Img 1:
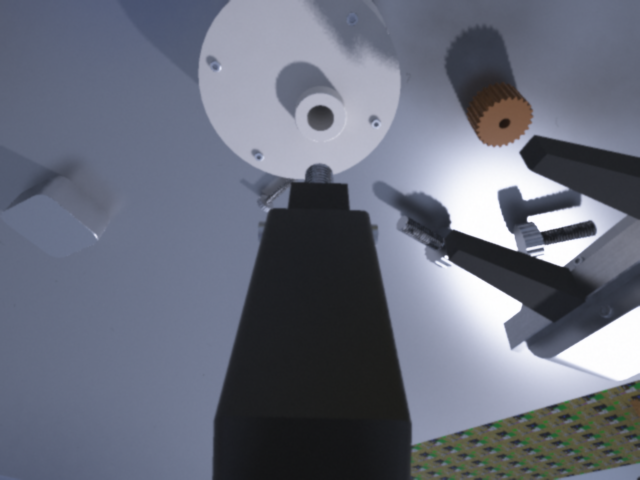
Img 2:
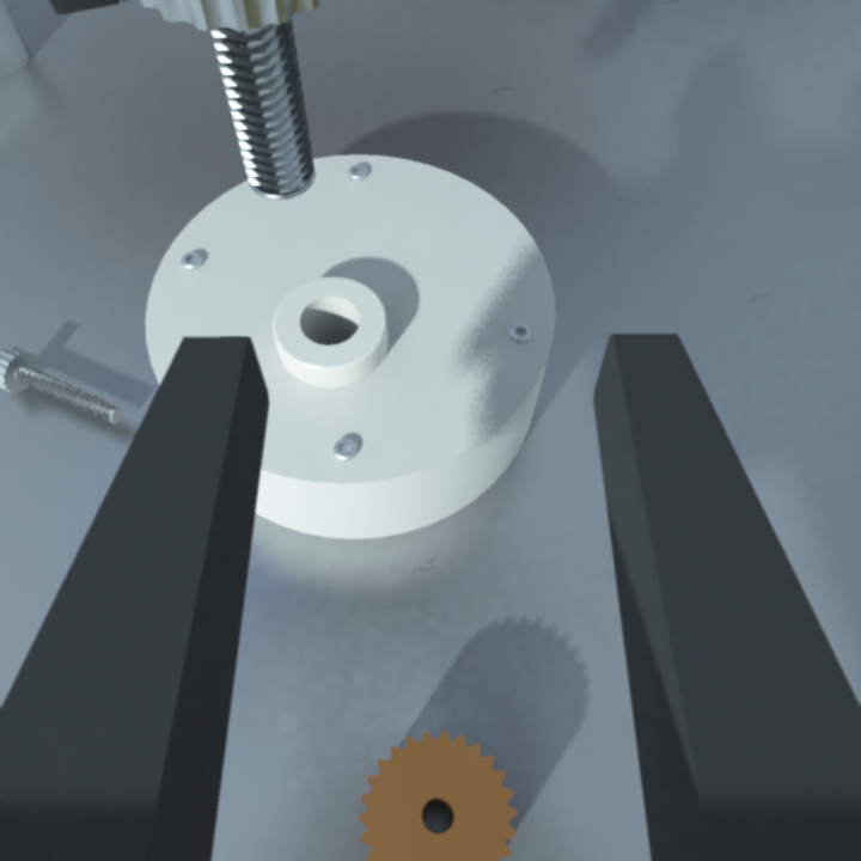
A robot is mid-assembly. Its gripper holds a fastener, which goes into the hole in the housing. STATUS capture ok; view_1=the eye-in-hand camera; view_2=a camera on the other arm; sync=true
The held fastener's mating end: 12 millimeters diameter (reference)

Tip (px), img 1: [319, 174]
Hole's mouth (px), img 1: [320, 118]
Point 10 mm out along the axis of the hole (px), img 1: [320, 127]
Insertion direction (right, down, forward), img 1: [0.01, -0.68, 0.73]
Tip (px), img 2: [281, 177]
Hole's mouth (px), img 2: [329, 320]
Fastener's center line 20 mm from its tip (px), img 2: [261, 75]
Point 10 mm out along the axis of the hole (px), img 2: [325, 292]
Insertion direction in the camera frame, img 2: [-0.02, 0.48, 0.88]
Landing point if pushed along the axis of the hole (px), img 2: [312, 325]
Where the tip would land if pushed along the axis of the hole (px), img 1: [320, 126]
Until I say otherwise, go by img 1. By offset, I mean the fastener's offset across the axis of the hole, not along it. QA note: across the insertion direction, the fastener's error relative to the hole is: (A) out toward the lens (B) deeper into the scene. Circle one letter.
B
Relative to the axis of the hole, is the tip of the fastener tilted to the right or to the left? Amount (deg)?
0°
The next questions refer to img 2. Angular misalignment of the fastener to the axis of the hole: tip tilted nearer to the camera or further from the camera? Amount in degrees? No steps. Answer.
0°
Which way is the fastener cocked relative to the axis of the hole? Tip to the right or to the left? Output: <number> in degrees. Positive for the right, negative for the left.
0
